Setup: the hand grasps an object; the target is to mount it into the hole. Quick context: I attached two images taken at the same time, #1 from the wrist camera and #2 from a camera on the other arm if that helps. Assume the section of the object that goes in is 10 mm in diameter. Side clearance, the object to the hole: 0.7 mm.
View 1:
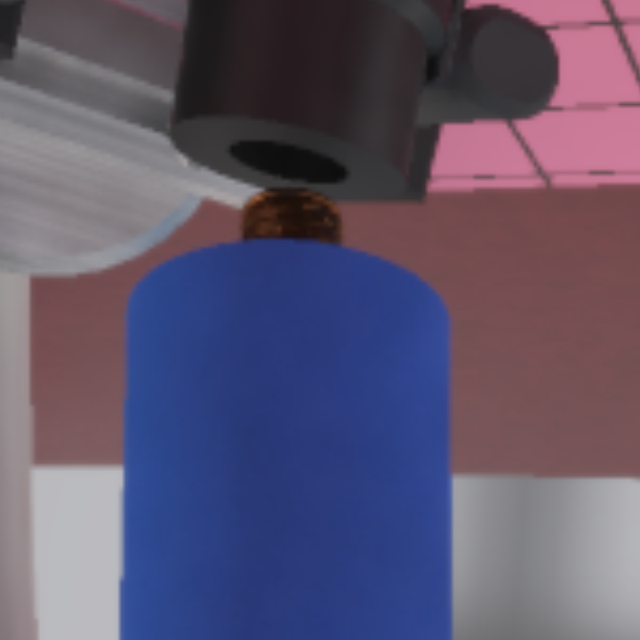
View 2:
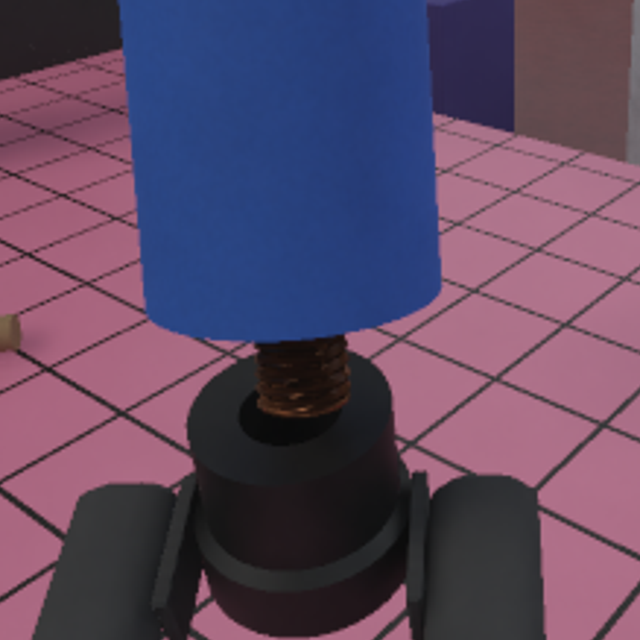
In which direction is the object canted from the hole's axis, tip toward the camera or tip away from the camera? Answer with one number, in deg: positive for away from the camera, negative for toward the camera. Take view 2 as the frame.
-19
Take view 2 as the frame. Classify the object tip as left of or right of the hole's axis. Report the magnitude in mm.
1.6 mm right
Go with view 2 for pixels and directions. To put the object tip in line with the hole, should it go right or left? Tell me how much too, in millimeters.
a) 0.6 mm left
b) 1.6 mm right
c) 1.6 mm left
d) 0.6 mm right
c
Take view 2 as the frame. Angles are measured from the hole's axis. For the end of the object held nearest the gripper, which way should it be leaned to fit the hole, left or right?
left
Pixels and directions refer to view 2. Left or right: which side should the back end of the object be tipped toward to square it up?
Left
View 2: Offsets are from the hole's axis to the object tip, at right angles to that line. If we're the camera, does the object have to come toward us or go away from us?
away from us
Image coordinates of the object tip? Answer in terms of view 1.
(292,213)
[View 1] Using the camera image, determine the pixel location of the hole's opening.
(289,162)
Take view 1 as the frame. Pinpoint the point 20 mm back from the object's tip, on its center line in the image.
(290,401)
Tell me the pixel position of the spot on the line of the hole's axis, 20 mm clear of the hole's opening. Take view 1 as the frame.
(256,371)
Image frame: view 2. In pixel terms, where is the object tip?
(305,400)
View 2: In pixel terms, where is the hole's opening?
(290,408)
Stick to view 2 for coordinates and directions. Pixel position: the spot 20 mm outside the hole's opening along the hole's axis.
(267,259)
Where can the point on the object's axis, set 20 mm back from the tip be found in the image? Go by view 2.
(292,217)
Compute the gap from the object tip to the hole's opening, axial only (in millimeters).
3.7
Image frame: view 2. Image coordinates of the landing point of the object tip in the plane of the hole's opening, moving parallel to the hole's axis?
(308,426)
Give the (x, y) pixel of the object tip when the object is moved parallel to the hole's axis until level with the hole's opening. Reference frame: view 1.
(298,175)
